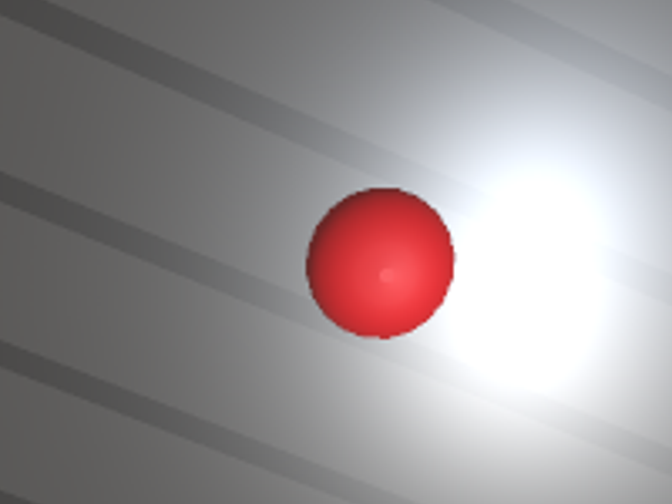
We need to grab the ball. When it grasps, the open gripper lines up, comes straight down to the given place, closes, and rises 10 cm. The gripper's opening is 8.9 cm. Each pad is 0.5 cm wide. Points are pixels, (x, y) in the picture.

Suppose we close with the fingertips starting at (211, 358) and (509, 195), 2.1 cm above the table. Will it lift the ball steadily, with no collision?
Yes.
